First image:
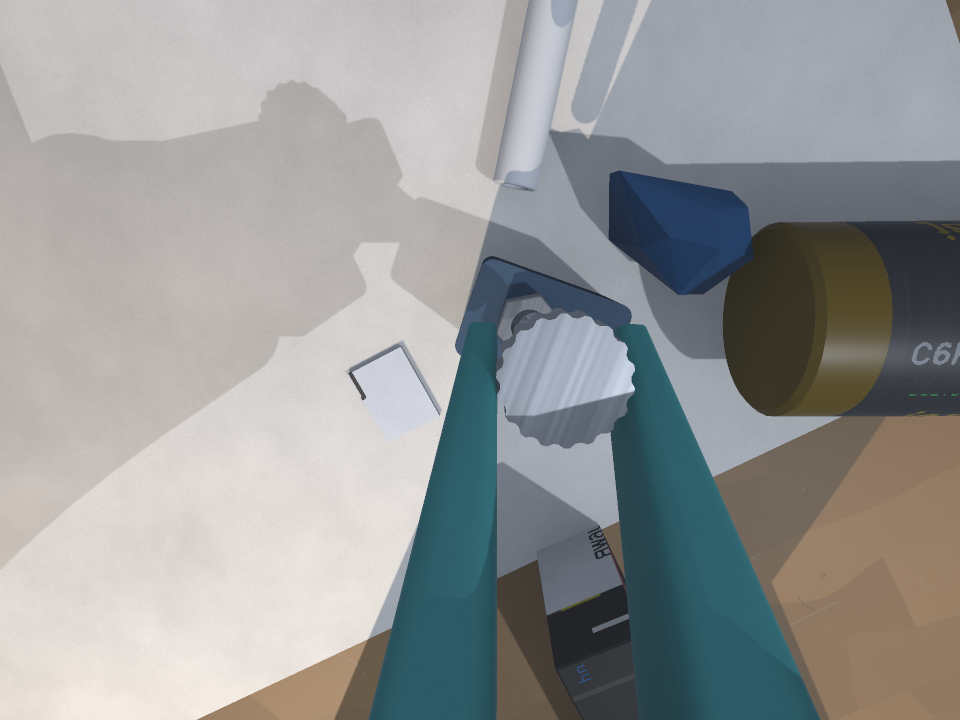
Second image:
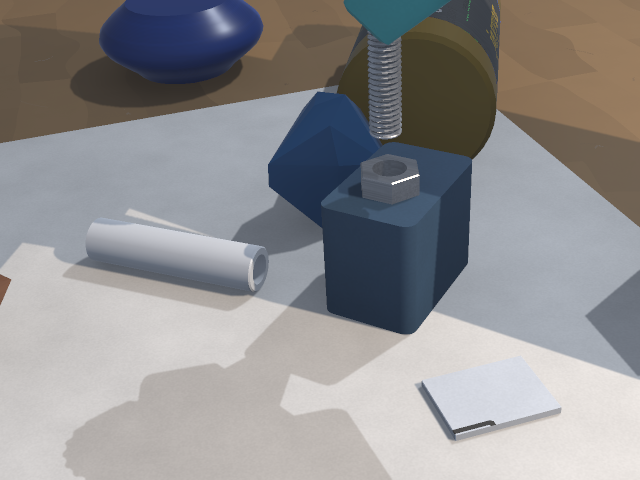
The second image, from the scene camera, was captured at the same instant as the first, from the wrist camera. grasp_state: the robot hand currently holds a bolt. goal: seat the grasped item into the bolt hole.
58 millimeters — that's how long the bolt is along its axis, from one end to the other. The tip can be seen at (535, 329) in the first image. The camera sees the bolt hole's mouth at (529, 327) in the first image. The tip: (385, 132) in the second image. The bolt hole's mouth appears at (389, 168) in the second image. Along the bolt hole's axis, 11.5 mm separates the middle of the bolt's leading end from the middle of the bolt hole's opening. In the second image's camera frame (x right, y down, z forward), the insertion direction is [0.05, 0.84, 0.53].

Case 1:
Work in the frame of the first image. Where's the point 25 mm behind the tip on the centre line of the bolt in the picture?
(544, 346)
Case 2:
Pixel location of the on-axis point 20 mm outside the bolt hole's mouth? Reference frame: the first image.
(534, 339)
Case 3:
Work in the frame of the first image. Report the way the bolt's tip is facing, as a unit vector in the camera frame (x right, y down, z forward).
[0.01, -0.21, 0.98]
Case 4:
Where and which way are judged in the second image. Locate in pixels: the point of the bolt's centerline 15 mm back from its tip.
(384, 86)
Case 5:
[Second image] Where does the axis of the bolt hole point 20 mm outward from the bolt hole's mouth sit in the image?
(388, 108)
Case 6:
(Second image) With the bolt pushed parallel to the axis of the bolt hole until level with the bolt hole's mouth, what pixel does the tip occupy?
(386, 166)
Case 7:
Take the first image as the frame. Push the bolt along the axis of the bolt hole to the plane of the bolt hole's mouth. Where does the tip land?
(531, 323)
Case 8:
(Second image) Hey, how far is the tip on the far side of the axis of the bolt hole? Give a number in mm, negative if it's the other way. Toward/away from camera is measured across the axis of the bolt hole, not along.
0.9
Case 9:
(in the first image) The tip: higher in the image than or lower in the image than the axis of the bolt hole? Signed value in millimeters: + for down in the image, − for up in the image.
-1.2
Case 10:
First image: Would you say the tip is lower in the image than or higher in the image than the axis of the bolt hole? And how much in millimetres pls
1.2 mm higher
